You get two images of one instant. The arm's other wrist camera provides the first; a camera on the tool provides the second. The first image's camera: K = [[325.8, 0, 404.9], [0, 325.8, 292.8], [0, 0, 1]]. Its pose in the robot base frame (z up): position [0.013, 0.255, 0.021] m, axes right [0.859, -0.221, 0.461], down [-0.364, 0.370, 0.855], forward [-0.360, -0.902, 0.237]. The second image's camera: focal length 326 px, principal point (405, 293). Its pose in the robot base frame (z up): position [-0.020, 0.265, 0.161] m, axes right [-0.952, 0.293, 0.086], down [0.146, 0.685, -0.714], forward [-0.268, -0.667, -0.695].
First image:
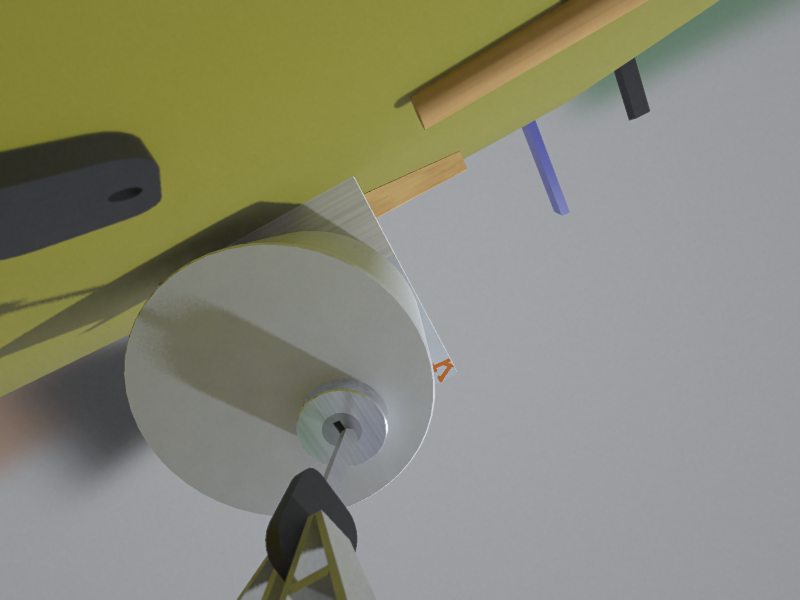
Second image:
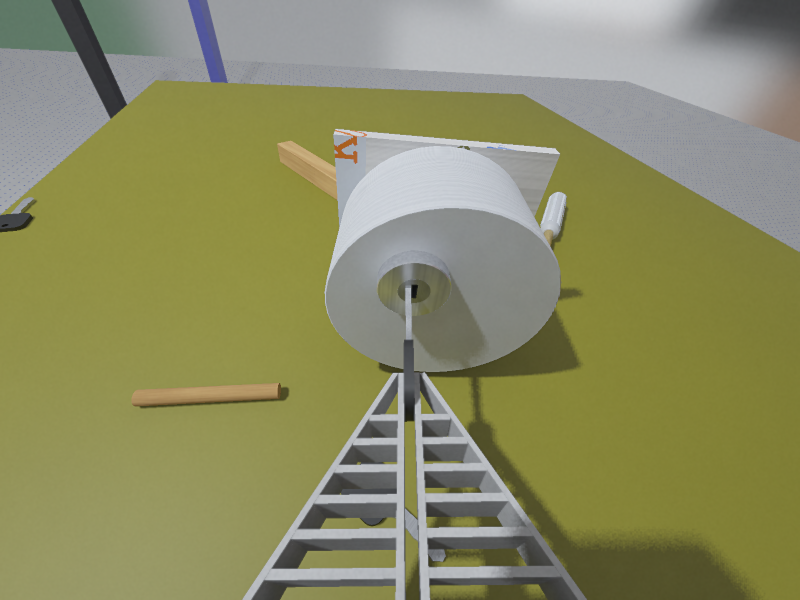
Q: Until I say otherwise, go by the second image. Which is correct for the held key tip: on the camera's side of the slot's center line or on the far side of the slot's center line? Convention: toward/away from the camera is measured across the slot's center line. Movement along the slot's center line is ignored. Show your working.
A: The second image: tip at (408, 287), slot at (414, 291)
The first image: tip at (352, 433), slot at (342, 430)
Let g be the gap along the axis, d the offset away from the second image's camera, and s the offset to the right in the second image
s ≈ -2.1 mm
In the second image it looks -1.6 mm out along the axis: 0.69 g + 0.72 d + 0.01 s = -1.6
In the first image it looks 0.2 mm out along the axis: 0.61 g - 0.52 d + 0.59 s = 0.2
Solving: g = 0.3 mm, d = -2.5 mm
Answer: Camera's side
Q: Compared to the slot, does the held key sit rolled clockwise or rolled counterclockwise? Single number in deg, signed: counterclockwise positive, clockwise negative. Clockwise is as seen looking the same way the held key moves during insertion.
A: 6
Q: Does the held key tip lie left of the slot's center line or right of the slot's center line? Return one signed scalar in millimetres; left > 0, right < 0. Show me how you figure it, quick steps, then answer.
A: Tip at (408, 287), slot at (414, 291)
Gap along the axis ≈ 0.3 mm
Pushed straight in, it lands at (408, 286)
Its miss has a component of 5.5 px left
Scale that way ≈ 2.59 px/mm
Offset = 5.5 / 2.59 = 2.1 mm
Answer: 2.1
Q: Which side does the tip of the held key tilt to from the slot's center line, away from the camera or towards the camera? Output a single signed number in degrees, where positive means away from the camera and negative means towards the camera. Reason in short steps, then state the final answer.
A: Tip at (408, 287)
30 mm back along its center line: (408, 358)
If it were straight, that would be at (409, 352)
The difference has a component of 7.1 px away from the camera
At about 1.81 px/mm, that's 7.1 / 1.81 = 3.9 mm
Its rear end leans asin(3.9 / 30) = 7° that way, so its tip points towards the camera
Answer: -7
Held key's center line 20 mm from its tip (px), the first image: (337, 476)
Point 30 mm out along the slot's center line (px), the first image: (322, 515)
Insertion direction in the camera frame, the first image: [-0.03, -0.25, 0.97]
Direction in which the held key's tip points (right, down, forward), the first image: [0.03, -0.14, 0.99]
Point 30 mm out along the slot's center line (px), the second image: (416, 355)
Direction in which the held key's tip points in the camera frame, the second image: [0.00, -0.79, 0.62]
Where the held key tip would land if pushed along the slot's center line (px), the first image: (352, 432)
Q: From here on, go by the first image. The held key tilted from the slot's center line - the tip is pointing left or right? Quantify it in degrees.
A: 5° right
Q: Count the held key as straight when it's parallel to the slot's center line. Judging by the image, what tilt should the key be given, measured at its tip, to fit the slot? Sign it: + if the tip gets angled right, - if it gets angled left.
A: -5°
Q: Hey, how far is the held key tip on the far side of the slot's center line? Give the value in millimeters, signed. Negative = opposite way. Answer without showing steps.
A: 0.2
